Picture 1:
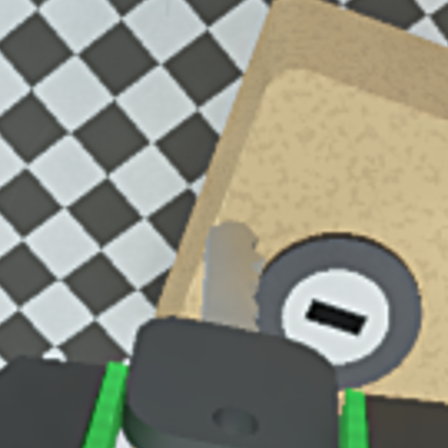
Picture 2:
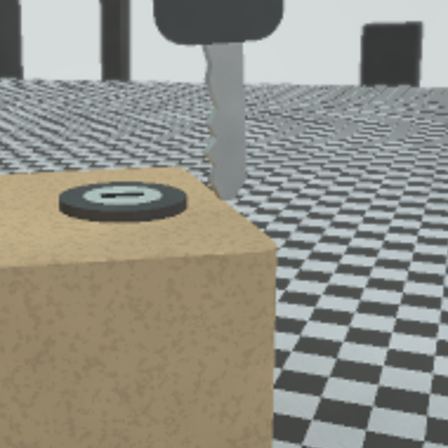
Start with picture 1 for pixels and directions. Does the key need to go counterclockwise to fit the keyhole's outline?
No
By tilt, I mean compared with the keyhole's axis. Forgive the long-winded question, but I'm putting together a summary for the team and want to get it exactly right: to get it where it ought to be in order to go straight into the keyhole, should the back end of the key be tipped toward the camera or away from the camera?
Toward
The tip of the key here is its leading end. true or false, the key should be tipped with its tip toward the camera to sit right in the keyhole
false
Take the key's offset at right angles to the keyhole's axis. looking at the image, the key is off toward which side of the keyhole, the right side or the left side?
the left side
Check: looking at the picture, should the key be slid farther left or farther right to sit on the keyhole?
Farther right
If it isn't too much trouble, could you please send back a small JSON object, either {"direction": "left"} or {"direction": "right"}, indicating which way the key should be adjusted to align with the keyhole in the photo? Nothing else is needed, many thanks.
{"direction": "right"}
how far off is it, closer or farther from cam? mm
closer, 11 mm
